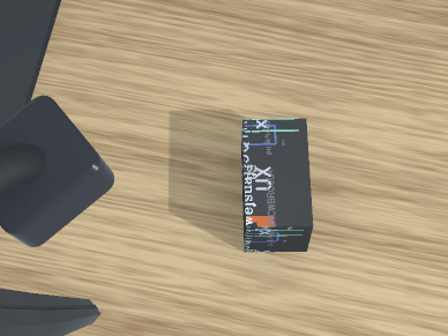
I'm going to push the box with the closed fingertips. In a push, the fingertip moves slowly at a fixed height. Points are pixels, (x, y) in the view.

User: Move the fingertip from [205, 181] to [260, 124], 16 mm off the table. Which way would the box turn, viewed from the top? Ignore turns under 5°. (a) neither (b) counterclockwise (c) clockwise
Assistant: c
